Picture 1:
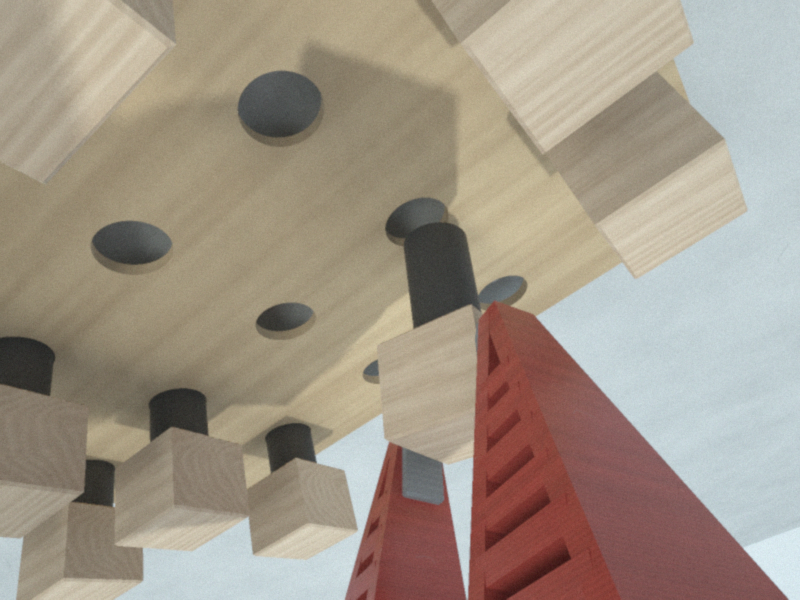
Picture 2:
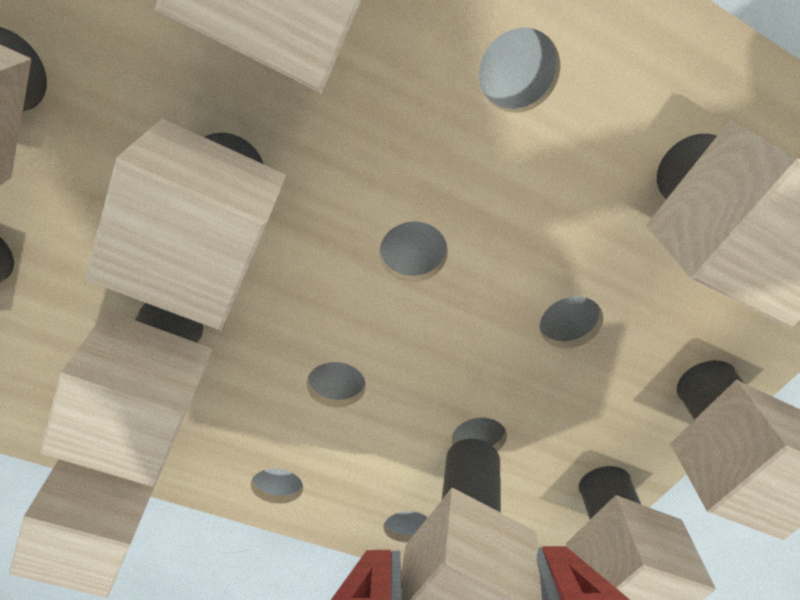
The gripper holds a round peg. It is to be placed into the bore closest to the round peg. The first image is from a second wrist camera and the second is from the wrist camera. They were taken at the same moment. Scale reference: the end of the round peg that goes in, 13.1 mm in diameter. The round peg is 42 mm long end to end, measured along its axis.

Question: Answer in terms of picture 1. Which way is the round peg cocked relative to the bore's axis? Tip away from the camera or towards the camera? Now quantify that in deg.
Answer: 1.9° towards

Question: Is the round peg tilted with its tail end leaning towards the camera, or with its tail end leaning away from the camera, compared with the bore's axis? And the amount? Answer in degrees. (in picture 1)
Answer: 1.9° away

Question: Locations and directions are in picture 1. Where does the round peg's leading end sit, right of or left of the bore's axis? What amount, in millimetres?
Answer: 1.7 mm right

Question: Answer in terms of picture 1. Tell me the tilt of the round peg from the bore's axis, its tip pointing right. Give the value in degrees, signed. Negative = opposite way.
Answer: 11.3

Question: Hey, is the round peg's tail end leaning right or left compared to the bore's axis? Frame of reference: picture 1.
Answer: Left

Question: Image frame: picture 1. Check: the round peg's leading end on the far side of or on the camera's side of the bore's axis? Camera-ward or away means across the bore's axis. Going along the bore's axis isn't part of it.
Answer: Far side

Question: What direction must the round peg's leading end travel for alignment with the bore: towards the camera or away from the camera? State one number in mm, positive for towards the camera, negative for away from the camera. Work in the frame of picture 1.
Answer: 4.0
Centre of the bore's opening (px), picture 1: (417, 223)
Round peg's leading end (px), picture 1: (435, 243)
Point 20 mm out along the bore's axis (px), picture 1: (448, 297)
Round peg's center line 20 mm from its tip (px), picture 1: (448, 327)
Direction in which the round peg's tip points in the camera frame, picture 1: [-0.09, -0.83, 0.55]
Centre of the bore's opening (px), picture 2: (479, 437)
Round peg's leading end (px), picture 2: (473, 460)
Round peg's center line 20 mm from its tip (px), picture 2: (469, 523)
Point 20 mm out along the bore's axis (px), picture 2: (491, 506)
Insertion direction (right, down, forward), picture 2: [-0.02, -0.54, 0.84]
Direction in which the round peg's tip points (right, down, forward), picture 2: [0.14, -0.43, 0.89]
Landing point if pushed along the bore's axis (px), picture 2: (471, 449)
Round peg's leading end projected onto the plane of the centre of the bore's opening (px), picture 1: (430, 232)

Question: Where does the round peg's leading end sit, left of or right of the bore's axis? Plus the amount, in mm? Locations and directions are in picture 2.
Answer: 2.4 mm left

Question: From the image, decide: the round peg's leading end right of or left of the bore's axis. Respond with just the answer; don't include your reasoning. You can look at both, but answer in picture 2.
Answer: Left

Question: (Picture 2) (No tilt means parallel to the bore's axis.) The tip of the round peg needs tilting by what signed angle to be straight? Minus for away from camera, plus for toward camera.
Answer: +8.4°

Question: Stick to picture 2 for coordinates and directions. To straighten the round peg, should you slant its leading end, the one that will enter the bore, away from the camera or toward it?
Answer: toward
